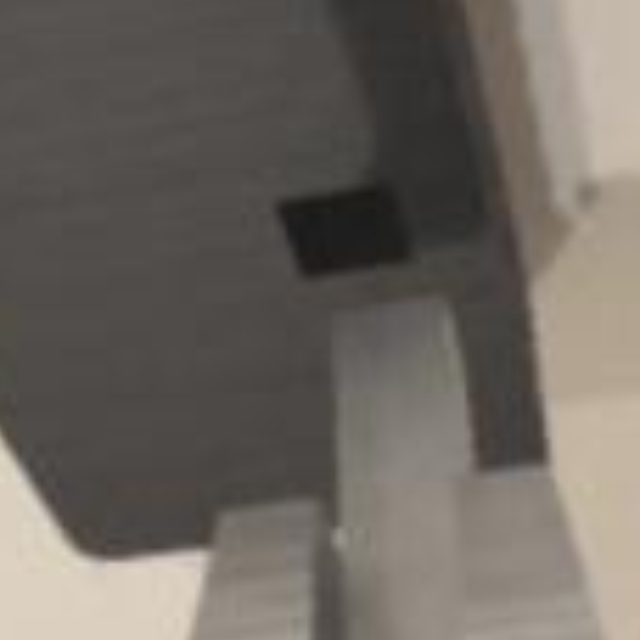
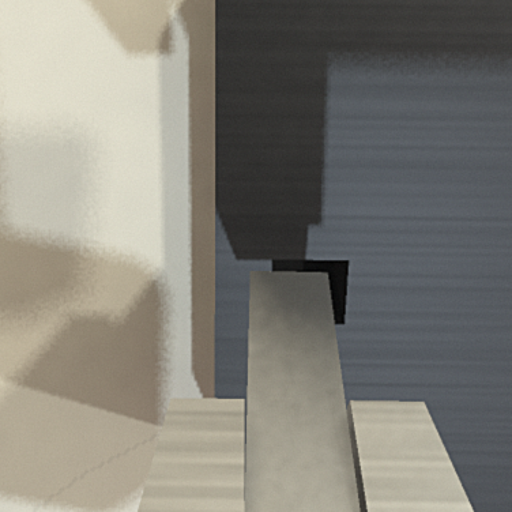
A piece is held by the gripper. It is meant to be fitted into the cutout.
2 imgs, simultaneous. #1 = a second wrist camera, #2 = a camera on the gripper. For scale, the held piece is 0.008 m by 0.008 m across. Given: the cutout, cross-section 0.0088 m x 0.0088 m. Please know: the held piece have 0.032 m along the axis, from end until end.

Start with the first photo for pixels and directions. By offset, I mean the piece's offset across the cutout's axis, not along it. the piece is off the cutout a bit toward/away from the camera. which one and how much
away, 3.1 mm

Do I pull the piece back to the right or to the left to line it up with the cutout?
left
